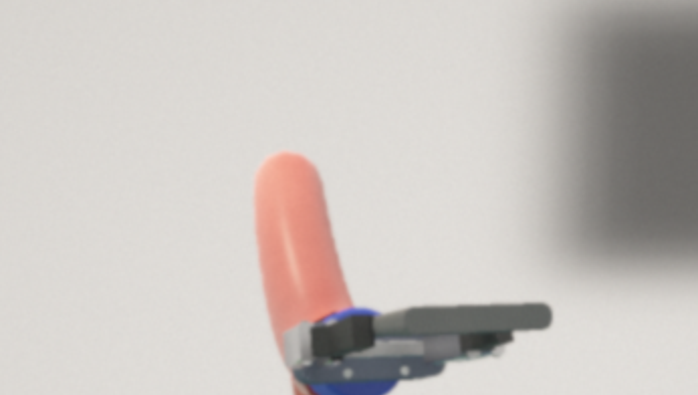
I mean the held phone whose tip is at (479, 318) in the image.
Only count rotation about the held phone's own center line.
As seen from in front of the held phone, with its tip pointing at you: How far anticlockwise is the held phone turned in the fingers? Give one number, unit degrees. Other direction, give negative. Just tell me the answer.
0
